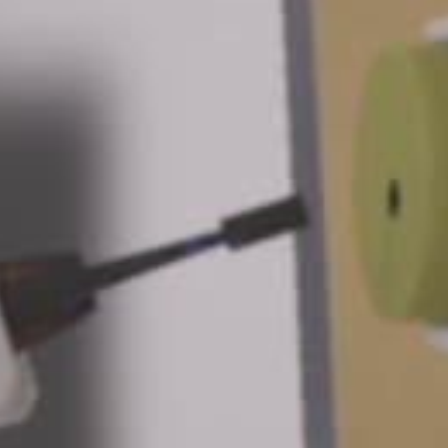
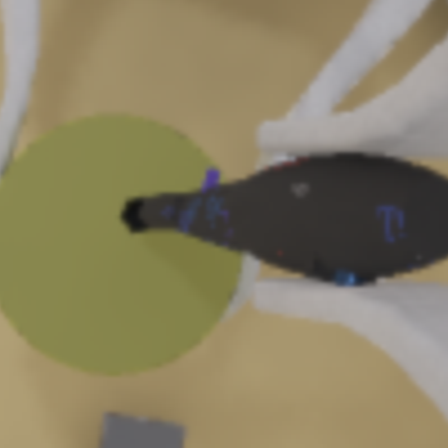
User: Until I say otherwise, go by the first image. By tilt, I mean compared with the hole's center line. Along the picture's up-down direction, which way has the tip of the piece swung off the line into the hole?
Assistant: Upward
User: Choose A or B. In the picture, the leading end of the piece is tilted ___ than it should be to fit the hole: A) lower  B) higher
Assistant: B
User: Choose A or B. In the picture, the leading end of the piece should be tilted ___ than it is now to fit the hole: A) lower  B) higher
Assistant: A
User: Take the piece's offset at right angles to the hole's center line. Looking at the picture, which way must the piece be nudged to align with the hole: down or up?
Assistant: Up
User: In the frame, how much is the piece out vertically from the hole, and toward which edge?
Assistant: 1 mm, toward the bottom edge
